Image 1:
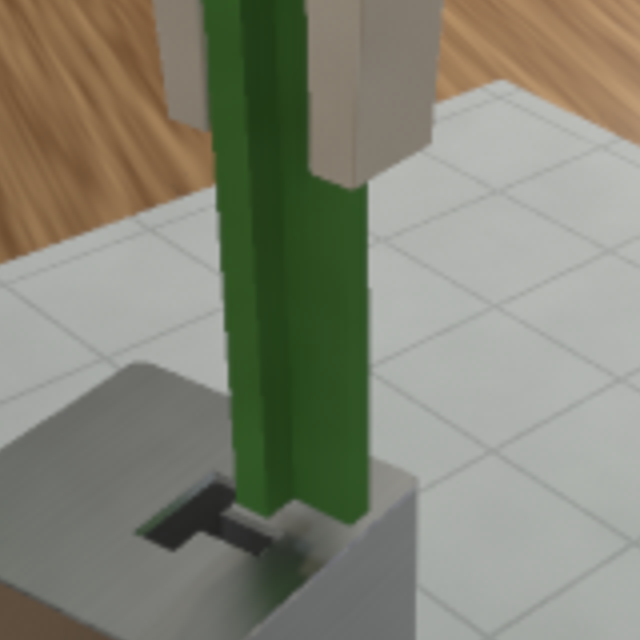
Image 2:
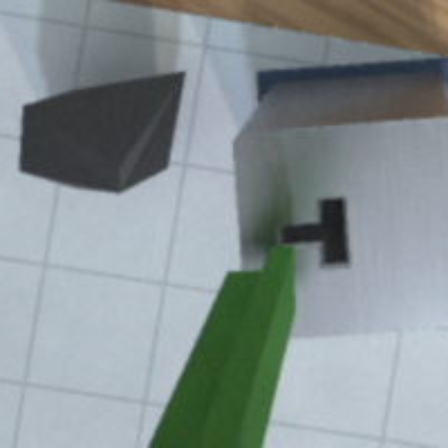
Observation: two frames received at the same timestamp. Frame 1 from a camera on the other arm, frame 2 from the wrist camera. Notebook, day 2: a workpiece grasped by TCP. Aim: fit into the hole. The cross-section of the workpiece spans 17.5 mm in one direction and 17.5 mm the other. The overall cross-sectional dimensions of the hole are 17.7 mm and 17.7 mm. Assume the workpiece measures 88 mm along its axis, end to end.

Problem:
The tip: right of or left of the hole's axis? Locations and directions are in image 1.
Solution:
Right
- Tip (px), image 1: (316, 497)
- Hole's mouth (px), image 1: (221, 522)
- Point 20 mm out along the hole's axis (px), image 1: (214, 421)
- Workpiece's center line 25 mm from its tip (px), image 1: (312, 366)
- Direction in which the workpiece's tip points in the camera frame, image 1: [-0.08, 0.80, 0.60]
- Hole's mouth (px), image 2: (312, 234)
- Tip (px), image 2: (261, 279)
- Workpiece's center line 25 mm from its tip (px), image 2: (238, 345)
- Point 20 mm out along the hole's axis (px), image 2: (302, 277)
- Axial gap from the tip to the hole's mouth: 6.2 mm
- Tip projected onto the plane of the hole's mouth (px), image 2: (266, 266)
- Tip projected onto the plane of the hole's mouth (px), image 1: (317, 527)
